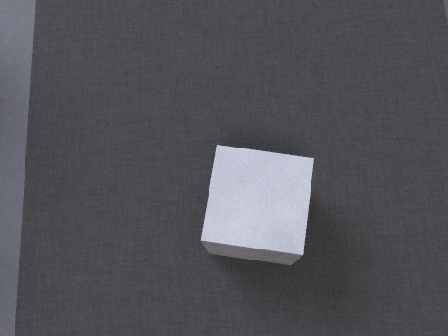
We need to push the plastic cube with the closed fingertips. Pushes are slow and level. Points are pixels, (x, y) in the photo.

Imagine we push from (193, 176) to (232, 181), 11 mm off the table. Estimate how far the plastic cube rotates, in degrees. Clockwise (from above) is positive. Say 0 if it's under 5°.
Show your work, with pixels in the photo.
In the photo, it goes mostly right.
The center of mass is at (256, 209). Projected to the push's height, it's at (255, 215).
The push's line passes above the center of mass.
Pushing right, above the center of mass, turns it clockwise.
Answer: 12
